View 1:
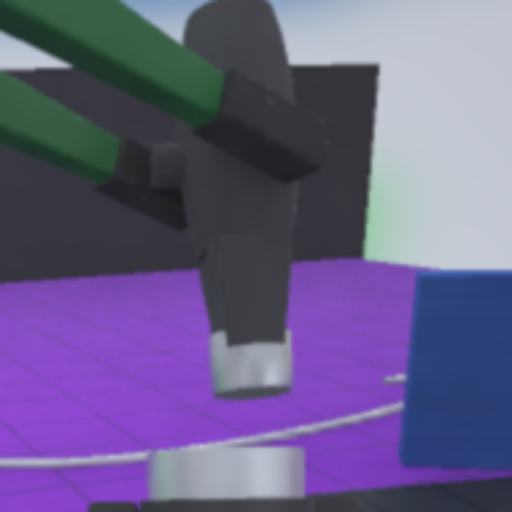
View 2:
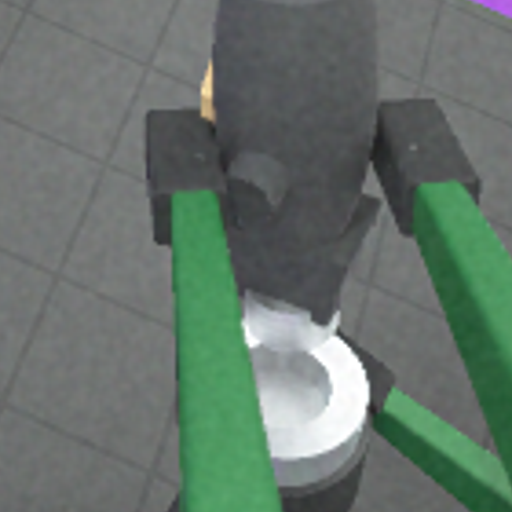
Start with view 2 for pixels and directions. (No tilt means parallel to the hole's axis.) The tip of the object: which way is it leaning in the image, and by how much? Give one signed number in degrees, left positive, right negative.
-4°

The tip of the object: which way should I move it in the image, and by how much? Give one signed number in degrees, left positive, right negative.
4°

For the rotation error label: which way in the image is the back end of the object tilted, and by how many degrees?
Left, 4°

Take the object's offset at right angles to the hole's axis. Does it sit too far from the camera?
Yes.

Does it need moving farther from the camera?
No.
